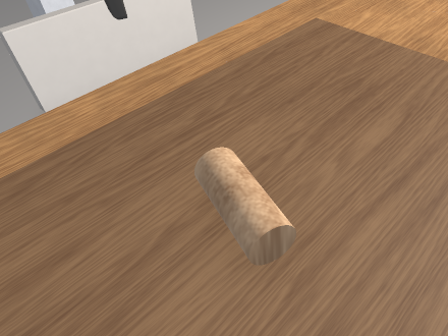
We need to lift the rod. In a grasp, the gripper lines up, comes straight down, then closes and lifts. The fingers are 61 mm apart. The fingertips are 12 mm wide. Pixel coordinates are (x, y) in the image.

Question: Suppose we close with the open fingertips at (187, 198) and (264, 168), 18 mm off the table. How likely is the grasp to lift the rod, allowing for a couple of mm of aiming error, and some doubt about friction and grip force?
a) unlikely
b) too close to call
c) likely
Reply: c
